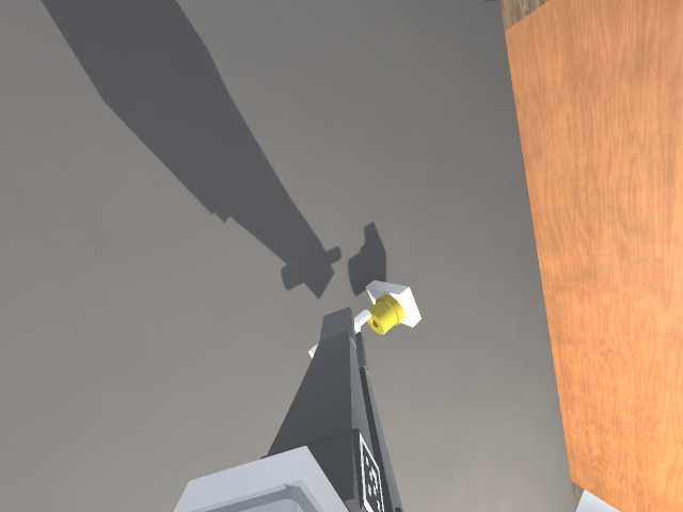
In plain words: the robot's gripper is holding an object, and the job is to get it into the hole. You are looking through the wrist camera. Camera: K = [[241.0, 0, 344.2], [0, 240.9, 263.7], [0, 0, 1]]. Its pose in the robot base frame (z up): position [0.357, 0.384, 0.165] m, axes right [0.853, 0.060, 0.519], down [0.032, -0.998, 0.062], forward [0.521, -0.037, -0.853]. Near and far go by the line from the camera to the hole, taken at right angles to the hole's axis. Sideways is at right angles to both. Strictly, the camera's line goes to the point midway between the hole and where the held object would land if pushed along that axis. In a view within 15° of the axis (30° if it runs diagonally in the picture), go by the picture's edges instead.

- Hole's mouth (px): (374, 323)
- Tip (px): (368, 312)
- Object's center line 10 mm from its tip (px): (358, 321)
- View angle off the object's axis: 63 degrees
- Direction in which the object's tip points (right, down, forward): [0.74, -0.48, 0.48]
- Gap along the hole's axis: 4 mm
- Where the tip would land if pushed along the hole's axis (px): (373, 309)
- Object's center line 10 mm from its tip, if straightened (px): (357, 321)
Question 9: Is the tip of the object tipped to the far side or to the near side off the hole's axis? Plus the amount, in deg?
Hard to tell from this view: probably between 8 degrees to the near side and 21 degrees to the far side. A closer look or another angle would help.
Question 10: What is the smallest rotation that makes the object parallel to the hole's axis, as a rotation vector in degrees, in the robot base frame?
[2, -3, 2]
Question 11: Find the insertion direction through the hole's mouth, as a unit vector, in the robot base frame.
[0.84, 0.54, 0.00]
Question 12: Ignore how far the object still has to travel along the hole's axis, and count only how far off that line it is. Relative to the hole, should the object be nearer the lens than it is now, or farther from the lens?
Farther
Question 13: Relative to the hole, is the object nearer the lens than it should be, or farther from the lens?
Nearer
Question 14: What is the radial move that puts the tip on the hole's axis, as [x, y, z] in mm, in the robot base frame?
[8.2, -12.9, -7.8]
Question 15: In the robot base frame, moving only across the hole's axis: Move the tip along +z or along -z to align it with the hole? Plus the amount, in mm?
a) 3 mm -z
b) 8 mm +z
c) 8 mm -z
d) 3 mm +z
c
